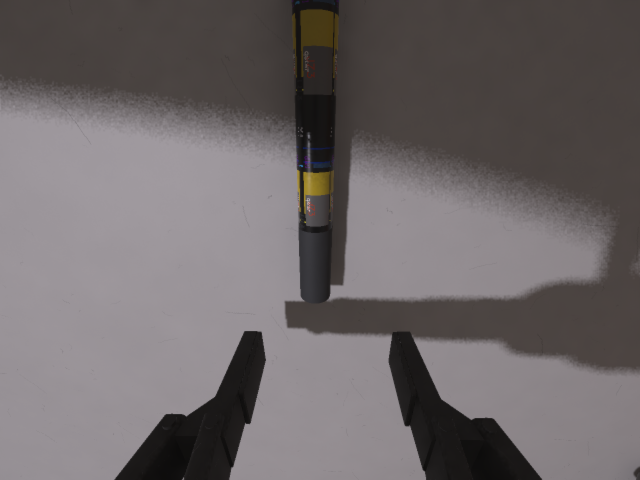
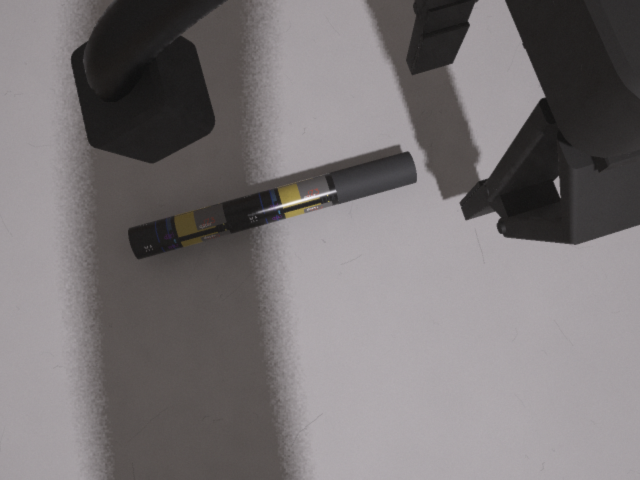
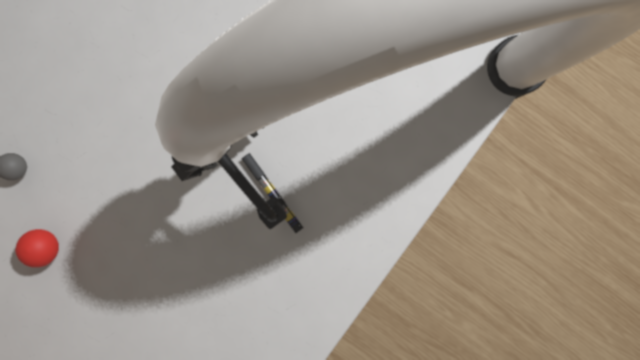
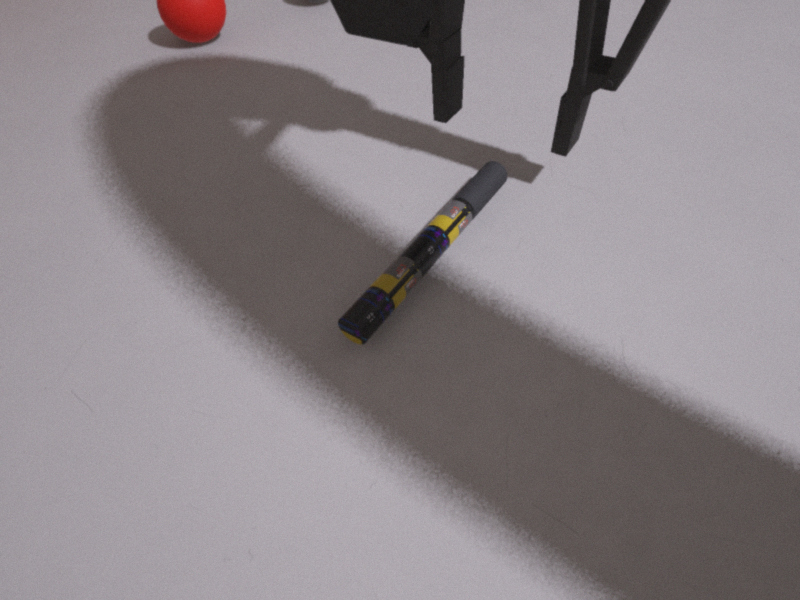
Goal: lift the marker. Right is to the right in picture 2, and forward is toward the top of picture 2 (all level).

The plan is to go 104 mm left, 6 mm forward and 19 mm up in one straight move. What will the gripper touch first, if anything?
Nothing
